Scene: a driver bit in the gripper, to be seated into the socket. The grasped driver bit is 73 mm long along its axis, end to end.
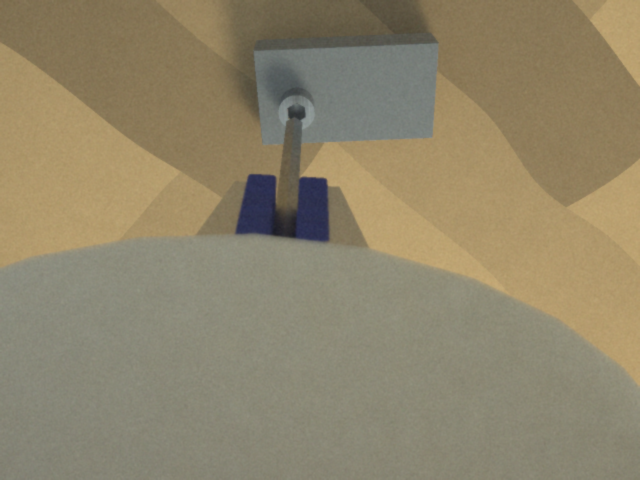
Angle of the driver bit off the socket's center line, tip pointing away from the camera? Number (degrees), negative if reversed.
+0.4
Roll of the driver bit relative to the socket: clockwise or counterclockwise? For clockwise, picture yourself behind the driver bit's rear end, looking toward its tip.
Clockwise
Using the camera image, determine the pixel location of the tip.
(294, 125)
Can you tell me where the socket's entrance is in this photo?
(296, 113)
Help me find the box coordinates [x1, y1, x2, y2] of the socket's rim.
[287, 103, 305, 121]
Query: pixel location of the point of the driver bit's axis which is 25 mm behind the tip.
(290, 164)
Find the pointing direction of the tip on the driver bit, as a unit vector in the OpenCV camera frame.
[-0.01, -0.52, 0.85]
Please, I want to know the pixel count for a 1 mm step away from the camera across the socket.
3.4
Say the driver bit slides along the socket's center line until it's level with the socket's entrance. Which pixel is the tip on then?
(295, 110)
